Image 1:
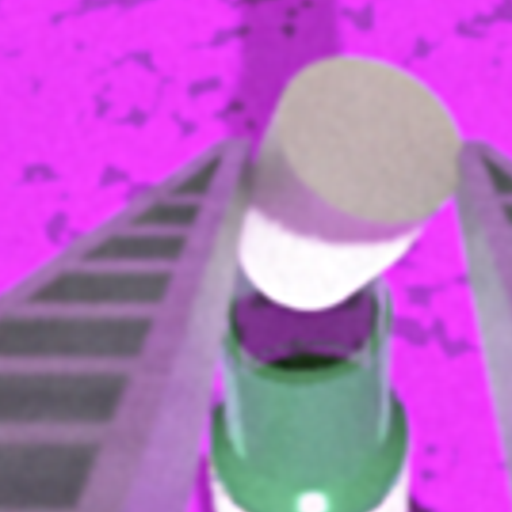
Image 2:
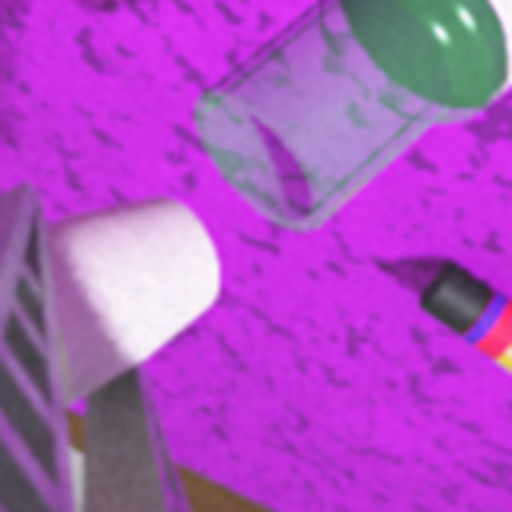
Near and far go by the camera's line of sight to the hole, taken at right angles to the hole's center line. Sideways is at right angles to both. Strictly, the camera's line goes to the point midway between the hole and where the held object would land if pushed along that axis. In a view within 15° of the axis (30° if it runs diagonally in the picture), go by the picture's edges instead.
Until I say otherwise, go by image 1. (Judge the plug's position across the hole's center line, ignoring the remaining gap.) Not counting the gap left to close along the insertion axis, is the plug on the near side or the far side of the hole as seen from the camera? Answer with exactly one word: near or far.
near
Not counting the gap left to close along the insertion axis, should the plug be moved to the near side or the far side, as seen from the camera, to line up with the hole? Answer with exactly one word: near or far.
far
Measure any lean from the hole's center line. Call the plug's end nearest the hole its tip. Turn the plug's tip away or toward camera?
toward
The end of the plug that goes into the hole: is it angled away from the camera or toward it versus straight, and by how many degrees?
Away from the camera, 9°
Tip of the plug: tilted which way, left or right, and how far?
19° to the left
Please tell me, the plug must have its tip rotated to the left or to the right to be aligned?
To the right.
